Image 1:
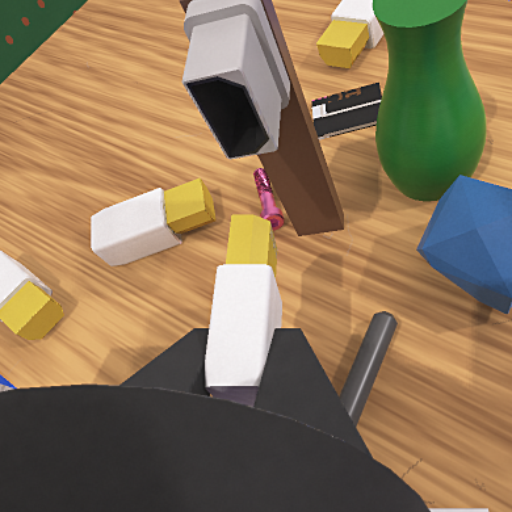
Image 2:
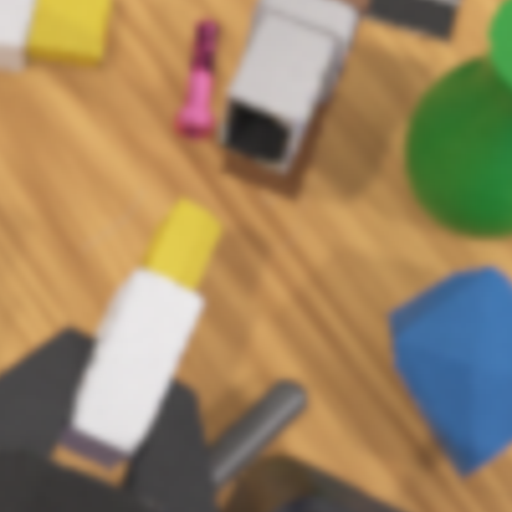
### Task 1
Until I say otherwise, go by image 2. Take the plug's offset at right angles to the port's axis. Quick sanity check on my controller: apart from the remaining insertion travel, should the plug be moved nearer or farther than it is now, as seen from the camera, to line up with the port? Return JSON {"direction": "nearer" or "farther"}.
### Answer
{"direction": "nearer"}
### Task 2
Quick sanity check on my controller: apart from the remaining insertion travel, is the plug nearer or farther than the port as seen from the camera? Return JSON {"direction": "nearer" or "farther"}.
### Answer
{"direction": "farther"}
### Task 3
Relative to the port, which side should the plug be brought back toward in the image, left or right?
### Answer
Right
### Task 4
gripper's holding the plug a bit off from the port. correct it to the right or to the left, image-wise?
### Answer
to the right
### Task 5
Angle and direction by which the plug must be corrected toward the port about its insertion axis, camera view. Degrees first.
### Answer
12° counterclockwise
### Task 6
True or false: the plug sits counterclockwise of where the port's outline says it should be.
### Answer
False.
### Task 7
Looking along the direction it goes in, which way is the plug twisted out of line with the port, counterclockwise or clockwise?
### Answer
It's twisted 12° clockwise out of line.
